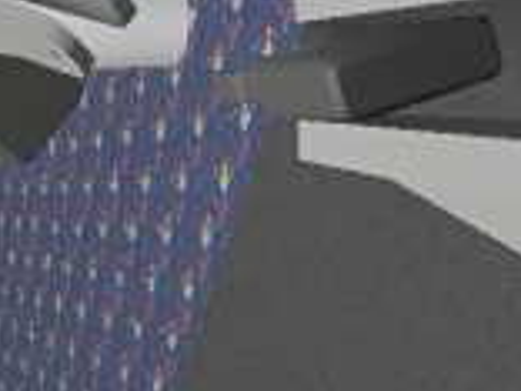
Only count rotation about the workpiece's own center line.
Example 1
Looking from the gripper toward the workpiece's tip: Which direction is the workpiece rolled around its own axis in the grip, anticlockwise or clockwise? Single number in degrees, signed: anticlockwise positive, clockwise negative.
14.9
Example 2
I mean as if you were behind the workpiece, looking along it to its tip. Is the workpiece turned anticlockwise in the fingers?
yes
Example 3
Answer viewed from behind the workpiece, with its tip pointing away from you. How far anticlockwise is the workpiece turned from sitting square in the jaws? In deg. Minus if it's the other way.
14.9
